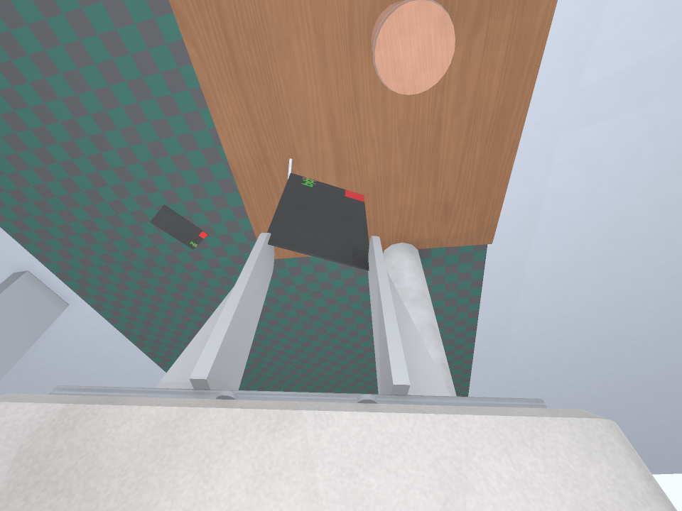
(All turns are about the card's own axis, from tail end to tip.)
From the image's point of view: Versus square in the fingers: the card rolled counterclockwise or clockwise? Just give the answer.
clockwise
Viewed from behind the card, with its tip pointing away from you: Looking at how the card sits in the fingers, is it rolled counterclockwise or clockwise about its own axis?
clockwise
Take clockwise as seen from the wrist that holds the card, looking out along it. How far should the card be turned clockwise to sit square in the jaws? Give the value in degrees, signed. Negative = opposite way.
-16.3
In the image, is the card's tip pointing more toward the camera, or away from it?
away
